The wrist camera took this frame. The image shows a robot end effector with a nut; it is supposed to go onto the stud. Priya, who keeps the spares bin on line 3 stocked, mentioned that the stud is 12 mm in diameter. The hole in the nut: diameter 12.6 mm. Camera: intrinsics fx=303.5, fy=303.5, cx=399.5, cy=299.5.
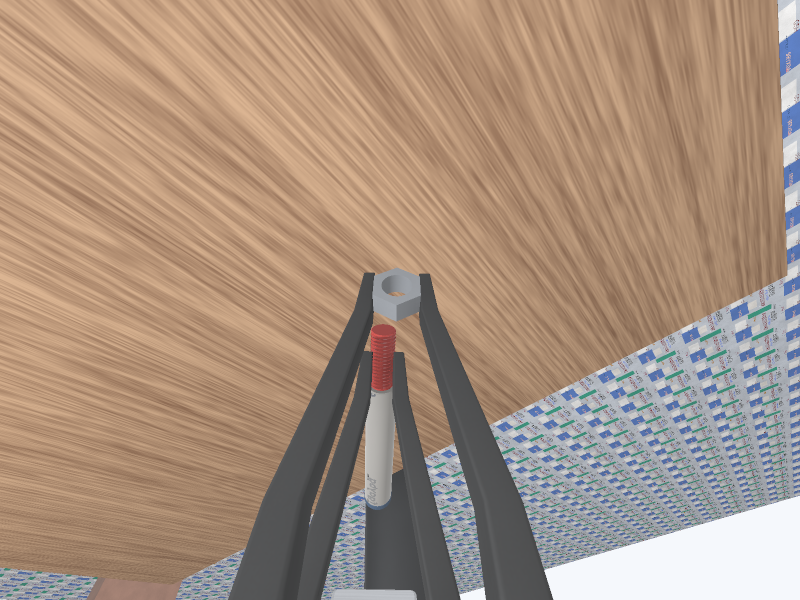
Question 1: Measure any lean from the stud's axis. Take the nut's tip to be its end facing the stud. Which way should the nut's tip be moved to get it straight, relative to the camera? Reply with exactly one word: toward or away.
toward

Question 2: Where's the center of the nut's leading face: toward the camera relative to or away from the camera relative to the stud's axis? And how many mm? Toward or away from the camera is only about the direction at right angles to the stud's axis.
toward, 2.9 mm

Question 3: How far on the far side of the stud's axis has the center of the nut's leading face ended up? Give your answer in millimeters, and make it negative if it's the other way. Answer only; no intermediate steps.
-2.9
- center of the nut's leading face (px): (396,302)
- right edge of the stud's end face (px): (396,330)
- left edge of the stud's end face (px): (371,329)
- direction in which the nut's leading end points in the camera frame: [-0.02, 0.69, 0.73]
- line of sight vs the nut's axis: 43.0°
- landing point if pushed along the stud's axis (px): (395,333)
